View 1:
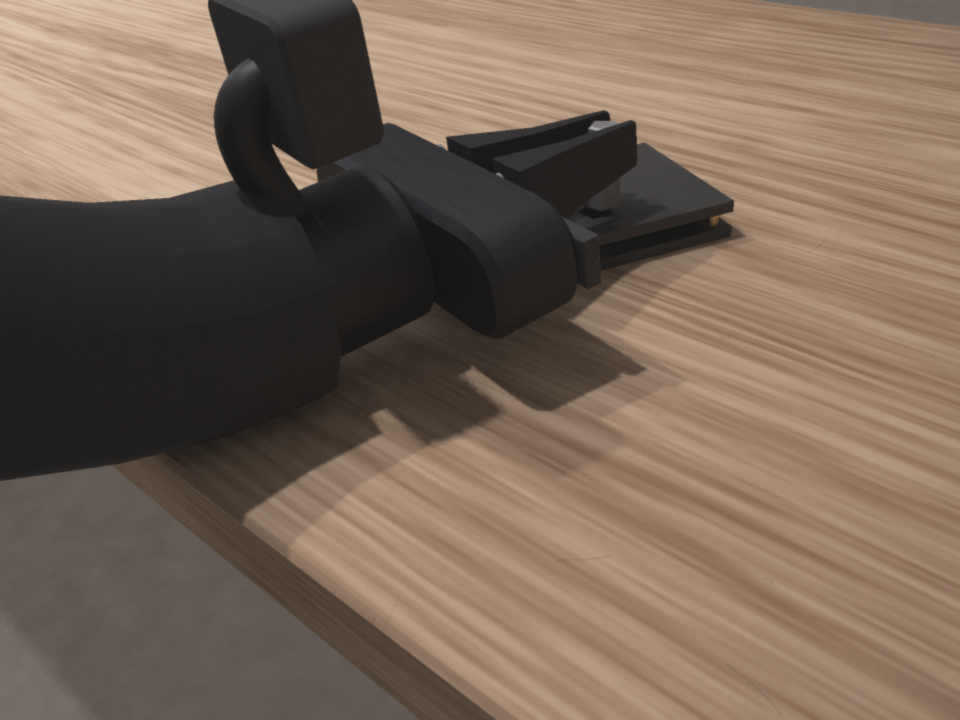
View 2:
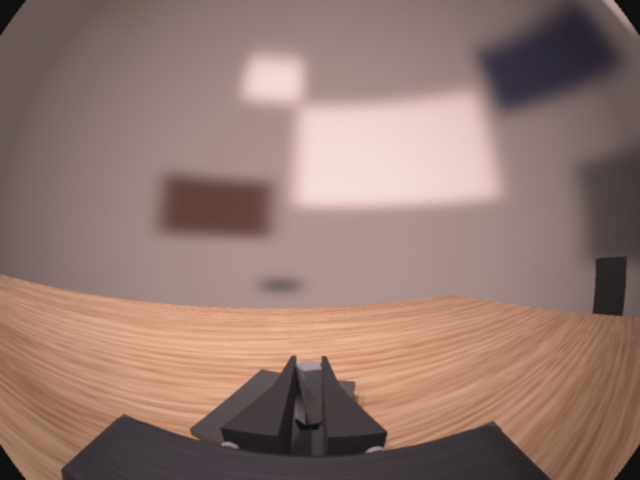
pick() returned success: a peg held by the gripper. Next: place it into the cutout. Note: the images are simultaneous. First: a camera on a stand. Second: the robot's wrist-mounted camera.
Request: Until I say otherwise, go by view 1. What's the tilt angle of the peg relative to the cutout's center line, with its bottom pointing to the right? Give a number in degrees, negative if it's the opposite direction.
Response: -4

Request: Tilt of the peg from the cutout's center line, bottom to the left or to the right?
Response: left

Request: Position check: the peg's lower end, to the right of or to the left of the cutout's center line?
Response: right

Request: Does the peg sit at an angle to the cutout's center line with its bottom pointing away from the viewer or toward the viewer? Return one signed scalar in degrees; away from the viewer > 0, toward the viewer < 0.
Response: -3

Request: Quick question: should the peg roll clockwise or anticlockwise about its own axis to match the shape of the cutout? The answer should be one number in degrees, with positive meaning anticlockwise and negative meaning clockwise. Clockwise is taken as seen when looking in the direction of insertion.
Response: -14

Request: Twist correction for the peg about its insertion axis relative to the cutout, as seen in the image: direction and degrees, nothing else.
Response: clockwise 14°
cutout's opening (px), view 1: [596, 210]
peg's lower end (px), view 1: [600, 205]
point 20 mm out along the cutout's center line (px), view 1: [596, 160]
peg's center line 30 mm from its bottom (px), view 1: [606, 127]
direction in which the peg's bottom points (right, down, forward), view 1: [0.00, 0.85, 0.53]
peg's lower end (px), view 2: [309, 418]
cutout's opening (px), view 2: [308, 422]
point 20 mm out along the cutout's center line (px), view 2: [308, 391]
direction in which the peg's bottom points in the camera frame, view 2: [0.00, 0.99, -0.17]
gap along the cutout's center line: 1.6 mm
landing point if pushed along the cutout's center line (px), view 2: [309, 421]
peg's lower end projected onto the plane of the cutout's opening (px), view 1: [600, 209]
